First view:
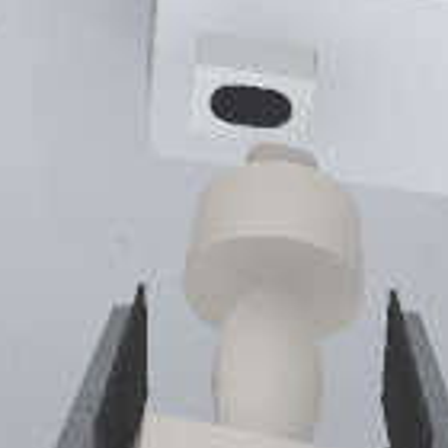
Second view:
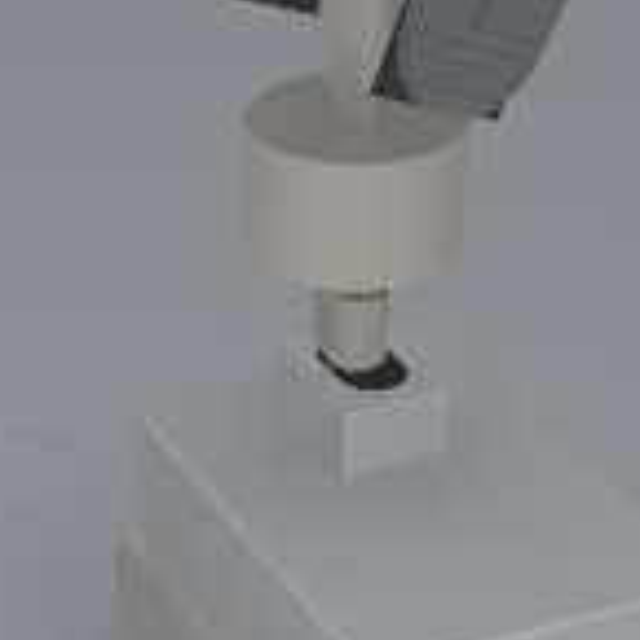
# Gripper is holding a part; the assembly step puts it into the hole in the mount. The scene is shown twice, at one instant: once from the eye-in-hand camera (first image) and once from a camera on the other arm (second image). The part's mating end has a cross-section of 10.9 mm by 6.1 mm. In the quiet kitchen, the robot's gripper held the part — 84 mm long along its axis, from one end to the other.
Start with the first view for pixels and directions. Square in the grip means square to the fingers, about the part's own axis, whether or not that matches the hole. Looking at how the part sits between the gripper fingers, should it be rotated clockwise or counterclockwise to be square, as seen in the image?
Counterclockwise

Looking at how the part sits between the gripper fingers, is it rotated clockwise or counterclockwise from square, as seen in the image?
Clockwise

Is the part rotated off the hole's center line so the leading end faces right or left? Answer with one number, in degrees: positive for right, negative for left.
0
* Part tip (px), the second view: (349, 348)
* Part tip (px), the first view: (281, 159)
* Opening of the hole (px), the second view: (362, 363)
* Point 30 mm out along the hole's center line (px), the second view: (372, 101)
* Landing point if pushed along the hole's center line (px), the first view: (283, 135)
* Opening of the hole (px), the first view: (250, 106)
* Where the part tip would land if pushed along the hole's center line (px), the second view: (347, 395)

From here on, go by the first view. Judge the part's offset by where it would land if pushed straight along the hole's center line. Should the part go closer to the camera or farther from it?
Closer

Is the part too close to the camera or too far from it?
Too far
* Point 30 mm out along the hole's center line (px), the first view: (235, 255)
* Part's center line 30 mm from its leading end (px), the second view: (357, 74)

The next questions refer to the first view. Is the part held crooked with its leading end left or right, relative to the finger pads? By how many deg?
Right, 2 deg

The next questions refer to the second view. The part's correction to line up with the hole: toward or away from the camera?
Away

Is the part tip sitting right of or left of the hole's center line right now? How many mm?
Left, 1 mm

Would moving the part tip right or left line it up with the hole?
Right
